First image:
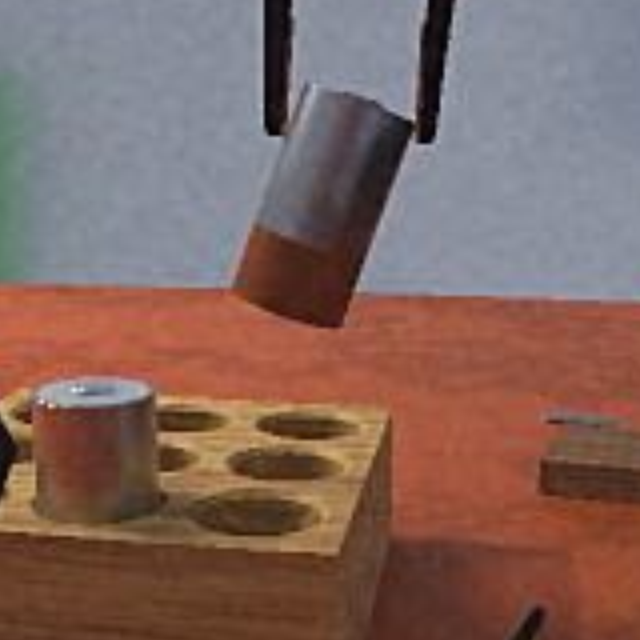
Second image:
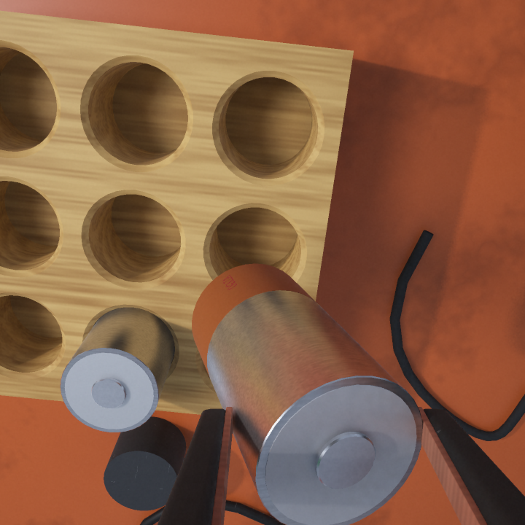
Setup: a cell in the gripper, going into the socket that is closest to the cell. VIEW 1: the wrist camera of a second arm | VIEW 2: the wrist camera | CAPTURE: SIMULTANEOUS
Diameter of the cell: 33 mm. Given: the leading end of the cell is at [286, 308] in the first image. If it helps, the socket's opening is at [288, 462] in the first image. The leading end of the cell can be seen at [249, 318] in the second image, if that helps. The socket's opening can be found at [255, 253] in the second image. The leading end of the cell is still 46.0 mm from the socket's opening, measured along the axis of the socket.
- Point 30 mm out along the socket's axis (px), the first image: [288, 361]
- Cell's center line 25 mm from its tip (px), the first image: [315, 223]
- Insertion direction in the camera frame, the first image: [-0.06, 0.98, 0.20]
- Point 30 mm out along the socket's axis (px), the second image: [252, 285]
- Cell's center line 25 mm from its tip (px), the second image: [278, 361]
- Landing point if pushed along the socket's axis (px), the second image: [254, 263]
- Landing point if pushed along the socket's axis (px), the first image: [286, 465]

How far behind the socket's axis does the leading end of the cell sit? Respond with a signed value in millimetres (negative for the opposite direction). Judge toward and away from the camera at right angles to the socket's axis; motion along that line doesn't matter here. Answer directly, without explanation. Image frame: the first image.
-3.5

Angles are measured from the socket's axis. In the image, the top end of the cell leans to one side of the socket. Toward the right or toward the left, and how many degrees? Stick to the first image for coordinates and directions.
Toward the right, 18°

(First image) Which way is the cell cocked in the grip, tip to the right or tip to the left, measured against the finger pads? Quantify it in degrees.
Left, 17°

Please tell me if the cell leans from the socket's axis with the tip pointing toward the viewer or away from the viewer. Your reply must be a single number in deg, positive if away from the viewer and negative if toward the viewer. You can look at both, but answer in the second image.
+2

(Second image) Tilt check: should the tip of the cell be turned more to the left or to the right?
right

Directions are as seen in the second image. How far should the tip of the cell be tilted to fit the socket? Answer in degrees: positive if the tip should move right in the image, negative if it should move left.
+18°
